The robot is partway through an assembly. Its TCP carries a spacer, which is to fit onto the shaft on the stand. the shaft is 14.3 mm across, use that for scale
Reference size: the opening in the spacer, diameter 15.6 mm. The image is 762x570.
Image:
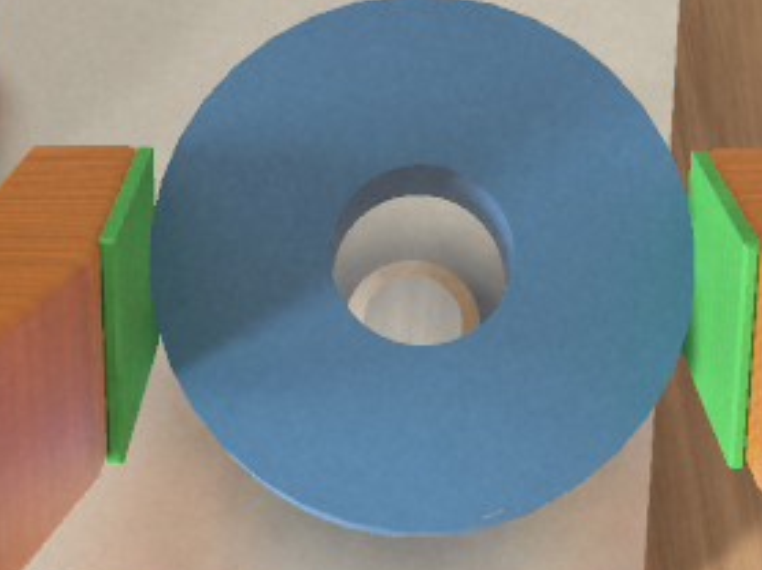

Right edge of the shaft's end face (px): (462, 324)
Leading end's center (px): (418, 278)
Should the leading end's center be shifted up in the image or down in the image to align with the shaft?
Down
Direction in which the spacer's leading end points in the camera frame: [0.00, 0.24, 0.97]
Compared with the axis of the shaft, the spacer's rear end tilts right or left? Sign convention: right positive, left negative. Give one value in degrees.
0
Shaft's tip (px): (412, 324)
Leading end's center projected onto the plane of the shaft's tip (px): (412, 317)
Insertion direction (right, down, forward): [0.00, 0.24, 0.97]
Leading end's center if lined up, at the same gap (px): (418, 285)
